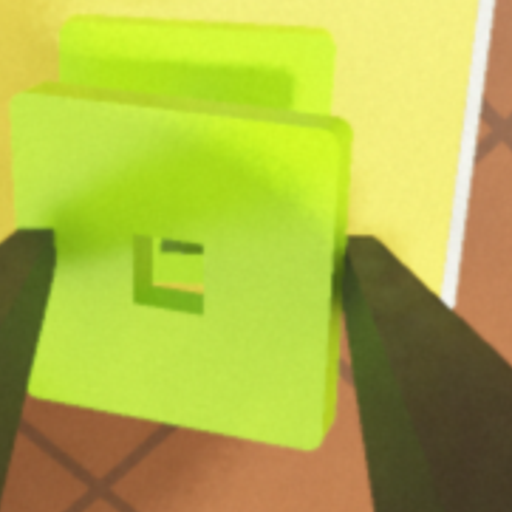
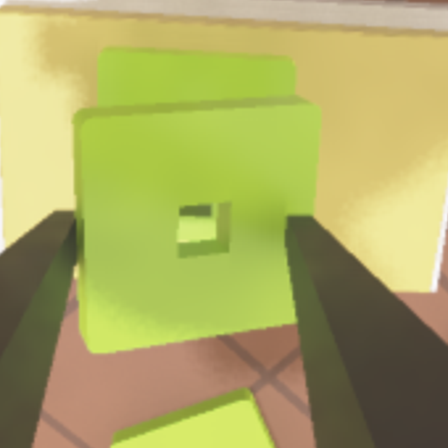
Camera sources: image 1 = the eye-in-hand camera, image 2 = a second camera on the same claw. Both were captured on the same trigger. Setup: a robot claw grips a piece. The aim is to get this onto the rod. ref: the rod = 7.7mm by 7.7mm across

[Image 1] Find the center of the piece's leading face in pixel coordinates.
(187, 256)
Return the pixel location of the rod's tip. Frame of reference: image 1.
(189, 227)
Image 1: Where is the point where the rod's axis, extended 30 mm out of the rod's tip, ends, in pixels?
(182, 320)
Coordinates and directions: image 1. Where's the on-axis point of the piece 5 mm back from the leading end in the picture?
(172, 270)
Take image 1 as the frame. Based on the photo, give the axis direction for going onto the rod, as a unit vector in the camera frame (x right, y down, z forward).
[-0.03, -0.41, 0.91]
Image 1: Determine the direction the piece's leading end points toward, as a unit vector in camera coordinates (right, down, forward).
[0.31, -0.37, 0.87]
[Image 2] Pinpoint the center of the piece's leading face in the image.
(191, 216)
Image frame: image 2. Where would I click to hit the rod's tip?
(192, 197)
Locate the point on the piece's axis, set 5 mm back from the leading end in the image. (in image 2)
(201, 226)
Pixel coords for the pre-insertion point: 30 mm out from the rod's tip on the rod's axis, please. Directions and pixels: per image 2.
(190, 260)
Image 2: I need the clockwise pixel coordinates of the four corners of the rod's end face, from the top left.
(172, 176), (214, 178), (212, 217), (171, 215)
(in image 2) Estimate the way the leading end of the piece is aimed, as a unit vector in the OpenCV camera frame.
[-0.37, -0.39, 0.84]
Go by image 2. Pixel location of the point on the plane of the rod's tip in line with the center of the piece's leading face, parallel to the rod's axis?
(192, 197)
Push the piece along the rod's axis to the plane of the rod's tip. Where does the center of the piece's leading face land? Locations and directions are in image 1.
(189, 227)
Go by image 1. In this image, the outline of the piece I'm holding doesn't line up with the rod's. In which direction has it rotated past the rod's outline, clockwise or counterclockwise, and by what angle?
Counterclockwise, 2°.
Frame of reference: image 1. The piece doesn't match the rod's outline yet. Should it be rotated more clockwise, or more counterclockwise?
It should be rotated more clockwise.
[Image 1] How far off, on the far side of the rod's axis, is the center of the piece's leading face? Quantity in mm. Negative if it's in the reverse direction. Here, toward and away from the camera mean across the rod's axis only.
0
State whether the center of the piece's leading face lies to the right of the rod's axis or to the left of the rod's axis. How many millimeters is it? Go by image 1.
0 mm
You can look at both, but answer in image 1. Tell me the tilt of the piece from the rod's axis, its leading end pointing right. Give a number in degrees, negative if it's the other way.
20
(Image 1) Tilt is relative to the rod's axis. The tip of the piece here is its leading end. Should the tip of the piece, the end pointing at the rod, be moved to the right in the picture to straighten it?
No
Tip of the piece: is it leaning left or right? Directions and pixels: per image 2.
Left.
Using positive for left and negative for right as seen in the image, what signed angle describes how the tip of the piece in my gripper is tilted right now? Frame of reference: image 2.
20°
